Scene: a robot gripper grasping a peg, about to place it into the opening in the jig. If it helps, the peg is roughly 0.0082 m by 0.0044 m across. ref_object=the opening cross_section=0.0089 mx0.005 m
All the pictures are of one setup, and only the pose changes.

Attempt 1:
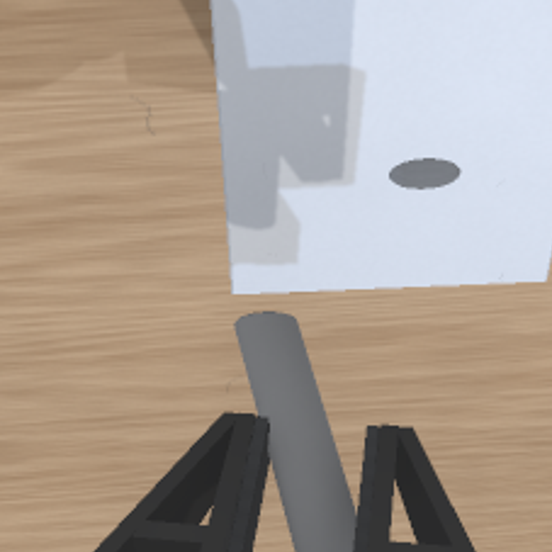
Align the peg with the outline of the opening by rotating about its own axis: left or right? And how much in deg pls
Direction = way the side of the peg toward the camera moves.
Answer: Left, 21.3°
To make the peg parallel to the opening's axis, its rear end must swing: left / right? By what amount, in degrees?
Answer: Left, 11.0°
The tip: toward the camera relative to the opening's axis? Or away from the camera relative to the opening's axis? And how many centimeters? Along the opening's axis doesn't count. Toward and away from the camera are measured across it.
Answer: Away, 1.0 cm
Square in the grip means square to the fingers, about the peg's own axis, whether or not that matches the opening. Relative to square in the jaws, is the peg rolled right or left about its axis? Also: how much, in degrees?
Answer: Right, 24.2°
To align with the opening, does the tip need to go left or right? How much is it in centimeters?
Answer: Right, 2.1 cm
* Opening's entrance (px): [424, 173]

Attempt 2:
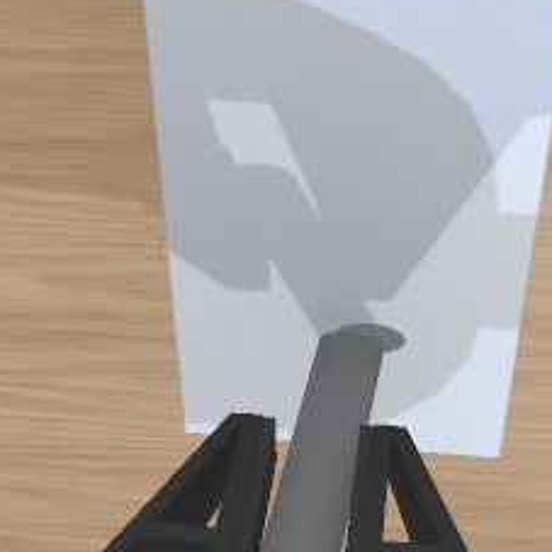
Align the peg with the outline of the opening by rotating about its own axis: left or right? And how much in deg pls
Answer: 0.0°
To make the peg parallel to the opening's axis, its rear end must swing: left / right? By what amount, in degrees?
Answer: Right, 4.7°
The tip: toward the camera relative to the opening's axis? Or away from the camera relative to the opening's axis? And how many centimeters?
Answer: Away, 0.1 cm
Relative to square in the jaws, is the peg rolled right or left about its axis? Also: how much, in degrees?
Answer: 0.0°
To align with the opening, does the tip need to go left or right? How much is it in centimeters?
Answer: Right, 0.2 cm
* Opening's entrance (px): [369, 338]

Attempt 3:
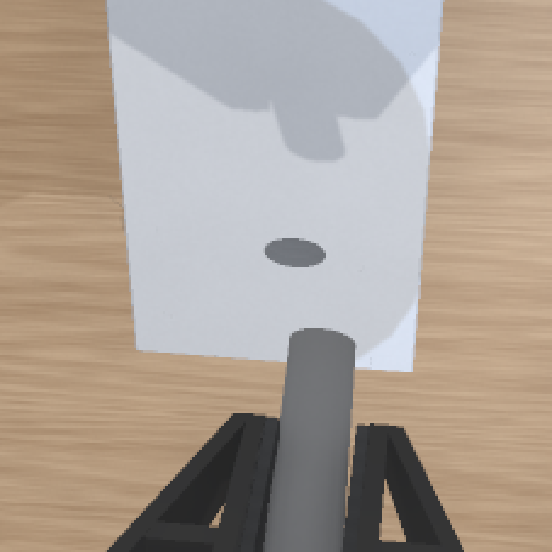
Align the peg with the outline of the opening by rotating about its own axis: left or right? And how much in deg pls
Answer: Left, 7.4°
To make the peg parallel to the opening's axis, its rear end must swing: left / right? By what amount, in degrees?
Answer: Left, 3.4°
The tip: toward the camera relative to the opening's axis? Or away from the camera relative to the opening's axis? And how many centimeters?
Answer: Toward, 0.5 cm
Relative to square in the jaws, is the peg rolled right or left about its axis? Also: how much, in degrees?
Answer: Right, 7.6°
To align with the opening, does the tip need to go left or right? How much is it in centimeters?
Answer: Left, 0.6 cm
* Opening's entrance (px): [294, 253]

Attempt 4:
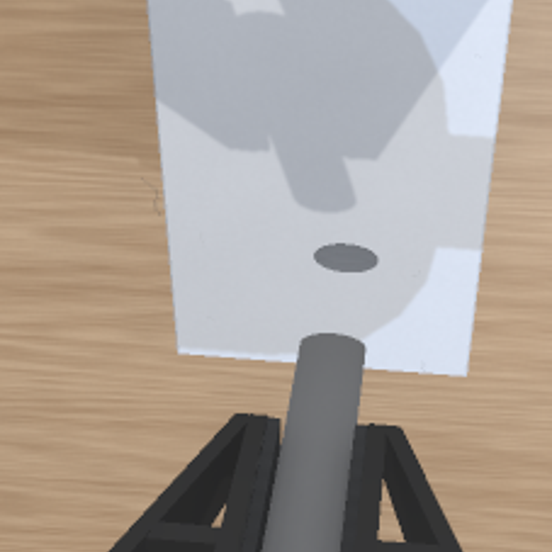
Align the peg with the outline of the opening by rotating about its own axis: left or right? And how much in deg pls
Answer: 0.0°
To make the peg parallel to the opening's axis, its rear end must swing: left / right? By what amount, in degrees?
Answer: 0.0°
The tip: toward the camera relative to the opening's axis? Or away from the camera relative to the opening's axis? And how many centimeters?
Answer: 0.0 cm
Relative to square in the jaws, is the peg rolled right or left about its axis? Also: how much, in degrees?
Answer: 0.0°
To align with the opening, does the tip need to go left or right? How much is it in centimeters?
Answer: 0.0 cm
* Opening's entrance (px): [346, 258]

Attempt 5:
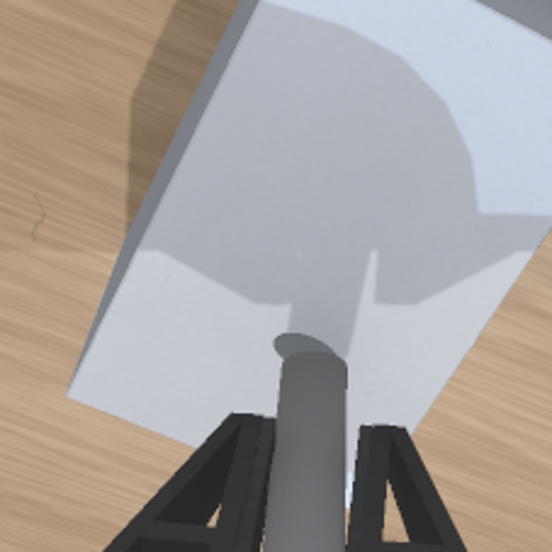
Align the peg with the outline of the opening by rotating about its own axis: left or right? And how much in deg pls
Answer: Right, 25.2°
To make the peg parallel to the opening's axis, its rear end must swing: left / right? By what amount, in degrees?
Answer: Left, 0.2°
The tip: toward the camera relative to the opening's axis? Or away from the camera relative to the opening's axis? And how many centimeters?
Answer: Away, 0.1 cm
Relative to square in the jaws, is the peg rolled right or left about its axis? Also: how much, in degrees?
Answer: Left, 0.5°
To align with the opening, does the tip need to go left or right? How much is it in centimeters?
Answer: Left, 0.1 cm
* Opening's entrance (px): [306, 352]

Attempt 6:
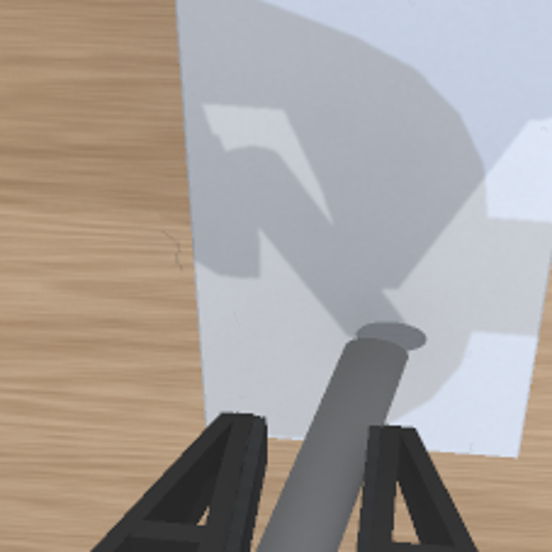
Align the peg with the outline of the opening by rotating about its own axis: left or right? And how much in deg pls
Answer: Right, 7.0°
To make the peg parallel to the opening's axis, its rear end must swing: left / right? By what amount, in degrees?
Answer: Right, 11.0°
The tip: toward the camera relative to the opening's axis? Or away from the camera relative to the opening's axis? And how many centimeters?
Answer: 0.0 cm
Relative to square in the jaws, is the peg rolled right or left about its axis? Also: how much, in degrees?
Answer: Left, 6.9°
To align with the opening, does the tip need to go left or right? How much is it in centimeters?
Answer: Right, 0.2 cm
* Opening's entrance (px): [391, 337]

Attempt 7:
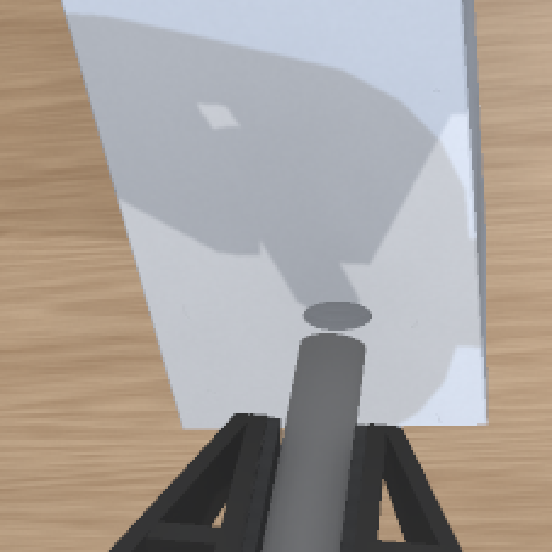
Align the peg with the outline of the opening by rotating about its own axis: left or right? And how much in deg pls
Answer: Left, 8.0°
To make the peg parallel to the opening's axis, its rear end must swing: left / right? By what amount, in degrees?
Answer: 0.0°
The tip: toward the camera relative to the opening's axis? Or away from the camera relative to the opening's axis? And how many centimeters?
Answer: 0.0 cm
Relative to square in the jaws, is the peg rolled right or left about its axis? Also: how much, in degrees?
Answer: 0.0°
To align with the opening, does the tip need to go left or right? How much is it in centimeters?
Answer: 0.0 cm
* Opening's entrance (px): [337, 316]

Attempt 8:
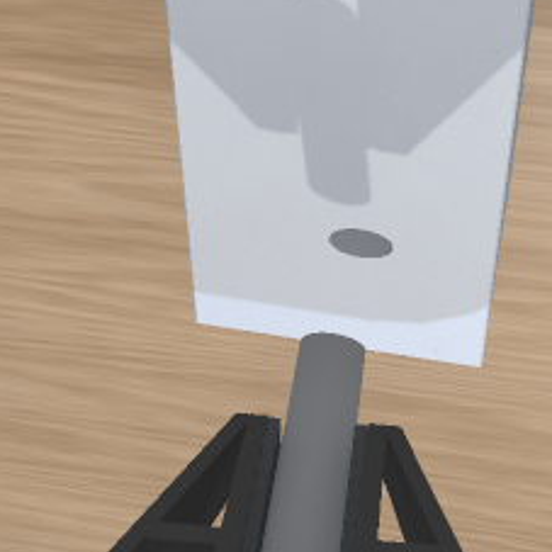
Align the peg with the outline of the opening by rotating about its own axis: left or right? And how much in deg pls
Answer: Left, 7.4°
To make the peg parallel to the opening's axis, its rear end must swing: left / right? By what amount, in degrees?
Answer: Left, 5.4°
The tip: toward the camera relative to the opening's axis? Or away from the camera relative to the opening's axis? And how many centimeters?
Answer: Away, 0.1 cm
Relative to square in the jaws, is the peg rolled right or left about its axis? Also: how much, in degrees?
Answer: Right, 7.4°
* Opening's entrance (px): [360, 243]
